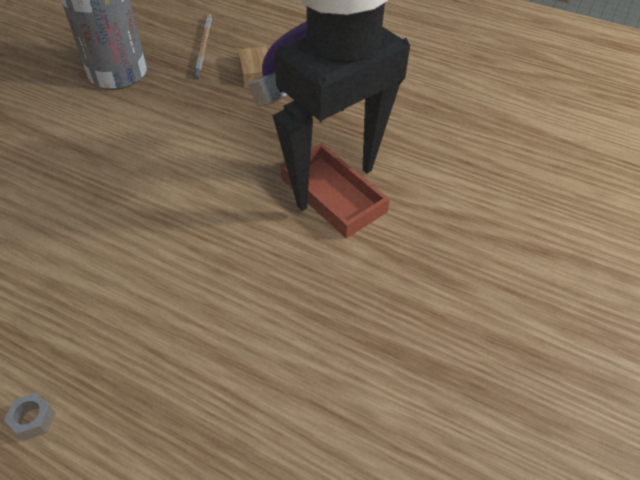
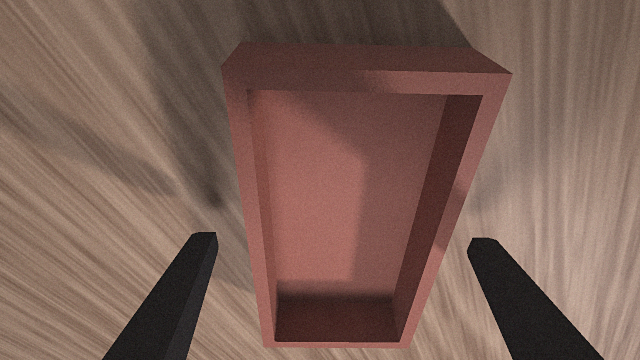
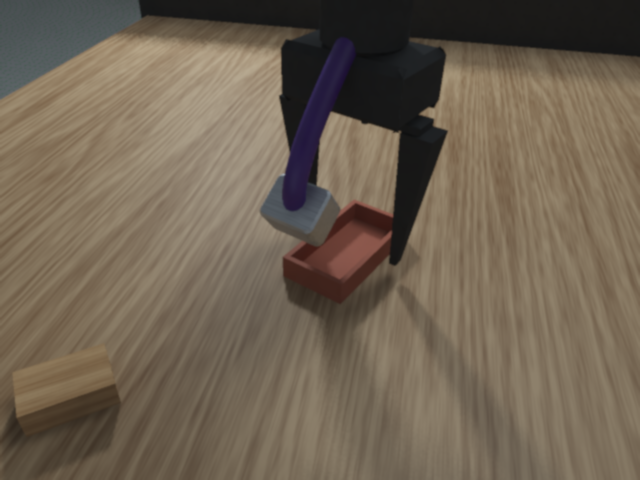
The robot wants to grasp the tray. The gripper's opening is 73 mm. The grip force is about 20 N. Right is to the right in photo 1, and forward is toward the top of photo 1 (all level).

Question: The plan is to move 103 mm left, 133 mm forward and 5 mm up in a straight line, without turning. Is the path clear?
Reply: Yes
